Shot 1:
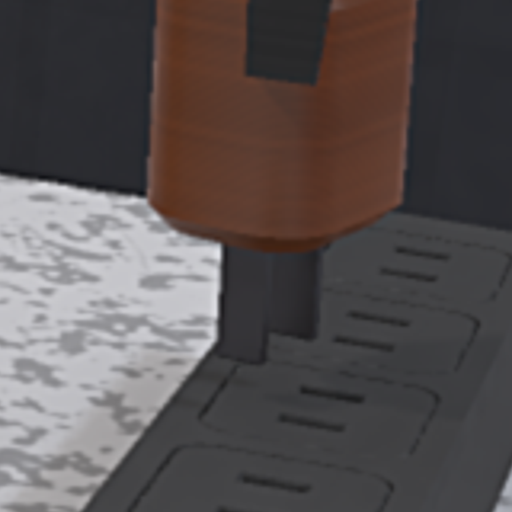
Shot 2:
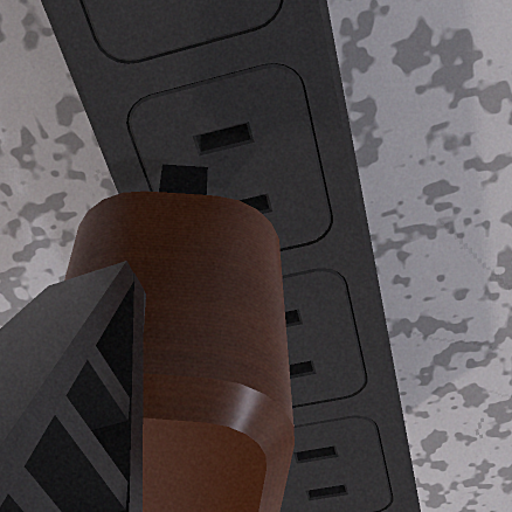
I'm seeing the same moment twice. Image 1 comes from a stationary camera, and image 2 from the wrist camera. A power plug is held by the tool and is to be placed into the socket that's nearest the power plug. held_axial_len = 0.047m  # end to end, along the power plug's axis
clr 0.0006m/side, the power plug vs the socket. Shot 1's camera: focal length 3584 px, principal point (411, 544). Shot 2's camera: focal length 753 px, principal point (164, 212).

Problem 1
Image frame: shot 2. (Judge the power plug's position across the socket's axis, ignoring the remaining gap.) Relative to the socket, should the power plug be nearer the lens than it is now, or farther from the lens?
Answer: Nearer
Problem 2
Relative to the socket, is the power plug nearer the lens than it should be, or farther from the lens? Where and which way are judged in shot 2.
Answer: Farther
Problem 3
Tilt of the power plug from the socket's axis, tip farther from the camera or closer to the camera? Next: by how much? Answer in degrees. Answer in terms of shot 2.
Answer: 2° closer
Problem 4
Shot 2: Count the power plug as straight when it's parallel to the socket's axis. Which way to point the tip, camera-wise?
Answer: Away from the camera.
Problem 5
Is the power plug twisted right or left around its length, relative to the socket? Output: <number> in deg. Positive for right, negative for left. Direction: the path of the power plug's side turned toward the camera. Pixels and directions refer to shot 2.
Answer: 19
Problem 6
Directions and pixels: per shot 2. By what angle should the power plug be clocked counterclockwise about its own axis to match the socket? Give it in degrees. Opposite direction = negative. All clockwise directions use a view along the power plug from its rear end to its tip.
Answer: 19
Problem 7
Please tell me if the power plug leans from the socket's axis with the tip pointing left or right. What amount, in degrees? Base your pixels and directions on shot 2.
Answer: 3° right
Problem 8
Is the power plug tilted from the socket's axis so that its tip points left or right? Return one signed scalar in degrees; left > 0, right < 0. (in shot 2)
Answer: -3
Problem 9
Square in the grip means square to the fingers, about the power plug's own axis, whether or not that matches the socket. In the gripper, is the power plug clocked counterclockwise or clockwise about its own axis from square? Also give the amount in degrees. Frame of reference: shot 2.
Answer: 25° clockwise
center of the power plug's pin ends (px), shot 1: (266, 348)
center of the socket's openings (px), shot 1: (321, 408)
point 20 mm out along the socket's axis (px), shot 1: (342, 248)
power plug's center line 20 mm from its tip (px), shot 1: (277, 187)
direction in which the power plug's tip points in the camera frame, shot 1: [-0.07, 0.93, 0.35]
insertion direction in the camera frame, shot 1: [-0.13, 0.93, 0.33]
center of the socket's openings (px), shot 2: (233, 174)
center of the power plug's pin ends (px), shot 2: (183, 205)
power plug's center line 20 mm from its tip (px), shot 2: (174, 301)
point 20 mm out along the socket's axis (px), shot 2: (241, 257)
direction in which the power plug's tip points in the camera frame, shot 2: [0.07, -0.60, 0.79]
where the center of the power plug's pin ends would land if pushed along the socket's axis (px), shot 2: (183, 182)
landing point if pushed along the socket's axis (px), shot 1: (260, 395)
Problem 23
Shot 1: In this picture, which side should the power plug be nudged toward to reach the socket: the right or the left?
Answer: It should be nudged toward the right.
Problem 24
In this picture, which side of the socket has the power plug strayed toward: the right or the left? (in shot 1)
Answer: It has strayed toward the left.
